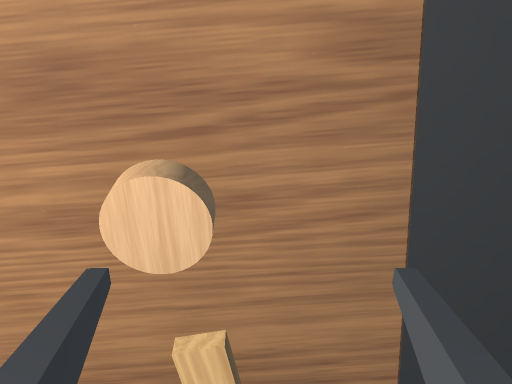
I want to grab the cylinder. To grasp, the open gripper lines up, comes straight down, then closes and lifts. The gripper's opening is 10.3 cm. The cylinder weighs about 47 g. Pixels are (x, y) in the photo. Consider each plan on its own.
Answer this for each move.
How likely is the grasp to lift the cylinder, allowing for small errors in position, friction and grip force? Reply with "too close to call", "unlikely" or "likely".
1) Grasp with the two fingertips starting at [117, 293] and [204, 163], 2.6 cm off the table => unlikely
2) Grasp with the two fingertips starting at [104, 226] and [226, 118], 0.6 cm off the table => too close to call
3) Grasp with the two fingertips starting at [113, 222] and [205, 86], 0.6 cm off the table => unlikely
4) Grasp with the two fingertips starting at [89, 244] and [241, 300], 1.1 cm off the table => unlikely
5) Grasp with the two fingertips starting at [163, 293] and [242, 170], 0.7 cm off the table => unlikely
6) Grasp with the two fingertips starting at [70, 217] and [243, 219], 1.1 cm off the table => likely
